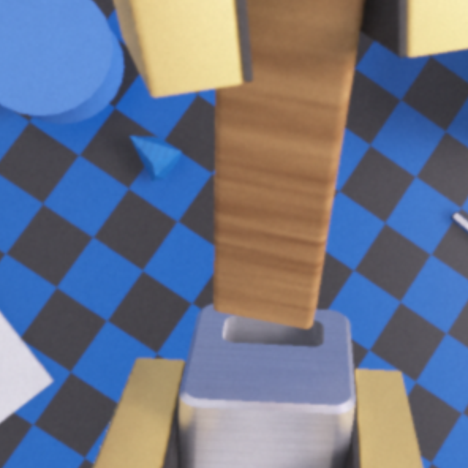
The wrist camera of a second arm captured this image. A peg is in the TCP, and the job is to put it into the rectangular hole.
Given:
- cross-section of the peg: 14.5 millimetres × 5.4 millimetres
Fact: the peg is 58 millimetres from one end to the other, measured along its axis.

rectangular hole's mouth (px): x=274, y=331
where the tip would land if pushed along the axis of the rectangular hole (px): x=260, y=373
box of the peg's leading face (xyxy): [211, 281, 317, 329]
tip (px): x=265, y=305
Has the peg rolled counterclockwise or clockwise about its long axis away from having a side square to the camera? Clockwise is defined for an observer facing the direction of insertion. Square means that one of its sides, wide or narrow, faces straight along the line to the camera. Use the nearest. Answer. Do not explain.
clockwise
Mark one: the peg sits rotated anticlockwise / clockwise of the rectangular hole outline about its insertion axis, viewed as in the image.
clockwise
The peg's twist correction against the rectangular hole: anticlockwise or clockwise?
The twist correction is anticlockwise.
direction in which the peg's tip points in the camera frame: [-0.13, 0.73, 0.67]
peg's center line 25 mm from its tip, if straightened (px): x=276, y=146
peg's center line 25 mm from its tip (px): x=275, y=183
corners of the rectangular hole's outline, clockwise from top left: x=226, y=315, x=323, y=320, x=324, y=347, x=221, y=342
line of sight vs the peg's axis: 36 degrees
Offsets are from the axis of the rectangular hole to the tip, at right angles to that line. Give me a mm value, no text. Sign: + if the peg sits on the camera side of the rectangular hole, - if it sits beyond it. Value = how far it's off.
10.8
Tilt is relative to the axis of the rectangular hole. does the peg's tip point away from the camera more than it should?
yes
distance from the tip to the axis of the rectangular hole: 10.9 mm
